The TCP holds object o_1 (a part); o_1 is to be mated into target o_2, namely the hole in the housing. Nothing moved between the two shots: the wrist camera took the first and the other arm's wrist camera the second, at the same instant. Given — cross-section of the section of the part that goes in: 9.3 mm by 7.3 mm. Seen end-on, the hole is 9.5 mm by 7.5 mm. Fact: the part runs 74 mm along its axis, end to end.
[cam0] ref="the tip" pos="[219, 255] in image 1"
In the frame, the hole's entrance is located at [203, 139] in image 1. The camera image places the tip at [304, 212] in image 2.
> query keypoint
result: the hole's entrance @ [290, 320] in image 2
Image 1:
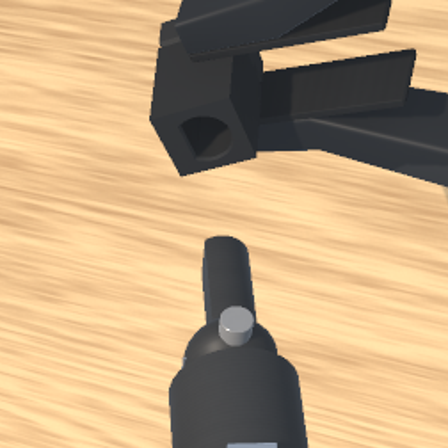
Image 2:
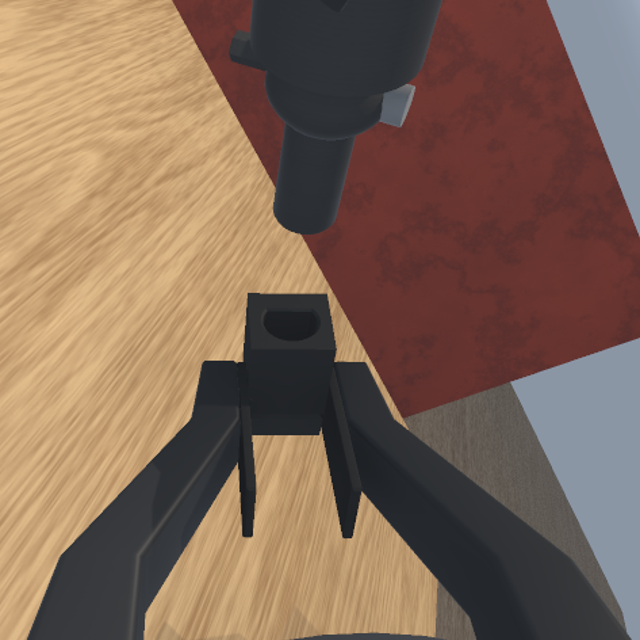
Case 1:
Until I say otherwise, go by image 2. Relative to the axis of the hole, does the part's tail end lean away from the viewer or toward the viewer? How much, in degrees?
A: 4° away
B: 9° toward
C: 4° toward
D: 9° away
B
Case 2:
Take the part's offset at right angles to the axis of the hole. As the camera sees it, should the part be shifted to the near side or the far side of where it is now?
the far side
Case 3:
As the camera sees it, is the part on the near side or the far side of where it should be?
the near side
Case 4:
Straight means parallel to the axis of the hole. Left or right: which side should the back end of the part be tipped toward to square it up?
Left
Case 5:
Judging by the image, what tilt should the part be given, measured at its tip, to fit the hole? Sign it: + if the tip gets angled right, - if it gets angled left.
2°
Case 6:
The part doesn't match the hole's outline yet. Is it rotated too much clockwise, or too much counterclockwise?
It's rotated too much clockwise.
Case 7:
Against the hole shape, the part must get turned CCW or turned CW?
CCW
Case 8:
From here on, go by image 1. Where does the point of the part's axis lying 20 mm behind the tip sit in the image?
[229, 355]
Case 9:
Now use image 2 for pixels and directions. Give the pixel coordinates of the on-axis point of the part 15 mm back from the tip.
[320, 126]
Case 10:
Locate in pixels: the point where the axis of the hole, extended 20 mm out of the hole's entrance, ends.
[303, 223]
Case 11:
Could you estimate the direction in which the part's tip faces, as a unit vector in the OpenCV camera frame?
[-0.02, 0.54, 0.84]
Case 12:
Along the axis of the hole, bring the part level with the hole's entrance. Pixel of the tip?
[287, 337]
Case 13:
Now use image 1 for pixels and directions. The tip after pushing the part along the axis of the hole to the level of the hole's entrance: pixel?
[229, 136]
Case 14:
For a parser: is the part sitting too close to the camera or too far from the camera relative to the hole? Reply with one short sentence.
It is too close to the camera.
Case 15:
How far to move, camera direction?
1.0 mm away from the camera.
